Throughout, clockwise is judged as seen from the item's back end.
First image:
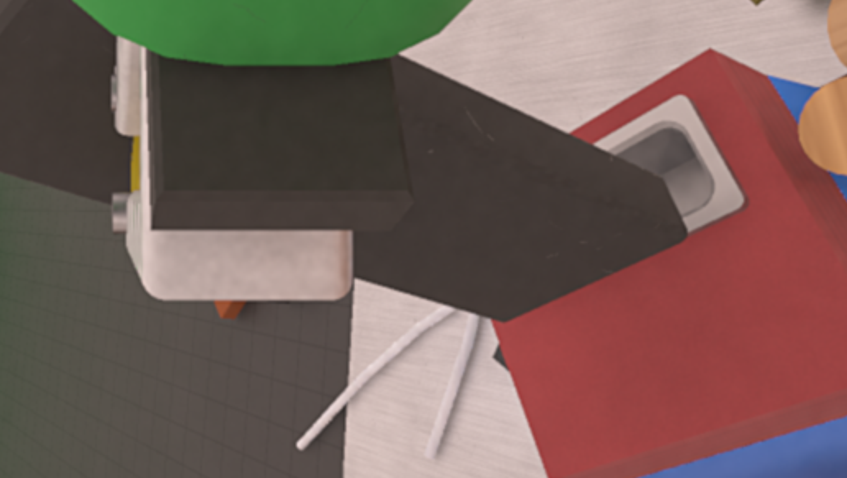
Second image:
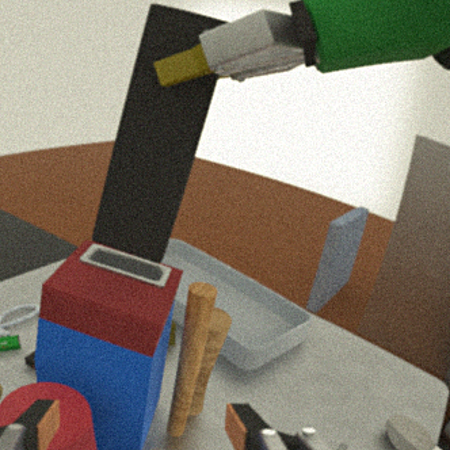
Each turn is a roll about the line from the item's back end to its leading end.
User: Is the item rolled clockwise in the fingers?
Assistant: No
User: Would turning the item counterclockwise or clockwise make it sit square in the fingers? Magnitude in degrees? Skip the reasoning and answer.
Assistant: Clockwise, 9°
